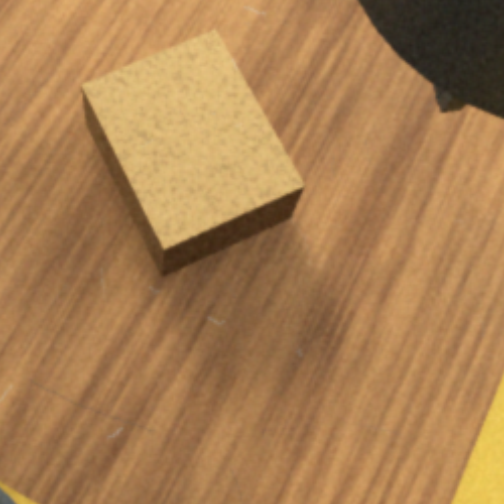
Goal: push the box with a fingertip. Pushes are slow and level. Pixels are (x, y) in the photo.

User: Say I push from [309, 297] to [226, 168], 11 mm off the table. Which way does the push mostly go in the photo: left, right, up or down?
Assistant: up

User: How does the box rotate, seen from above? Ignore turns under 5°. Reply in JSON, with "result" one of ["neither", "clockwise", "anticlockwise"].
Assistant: {"result": "anticlockwise"}
